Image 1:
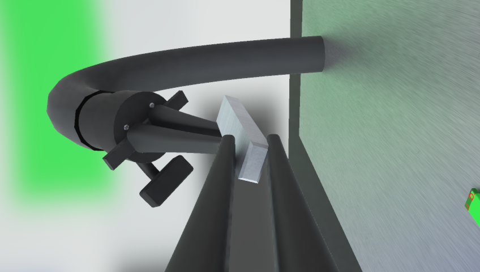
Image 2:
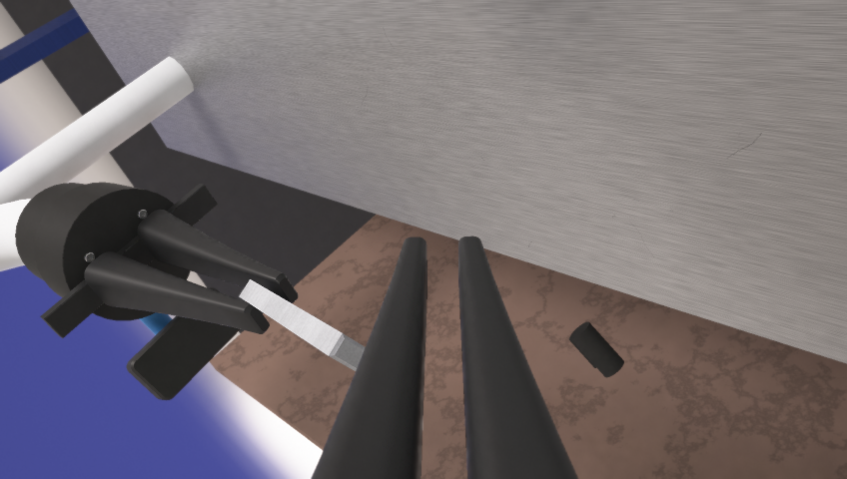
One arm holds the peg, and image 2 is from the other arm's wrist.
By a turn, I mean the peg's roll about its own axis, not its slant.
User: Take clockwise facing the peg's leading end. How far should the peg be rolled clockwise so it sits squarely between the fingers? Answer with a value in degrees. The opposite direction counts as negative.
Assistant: +19.1
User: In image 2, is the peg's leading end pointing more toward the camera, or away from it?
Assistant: Toward
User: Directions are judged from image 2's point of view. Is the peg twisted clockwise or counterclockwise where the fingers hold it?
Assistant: Counterclockwise
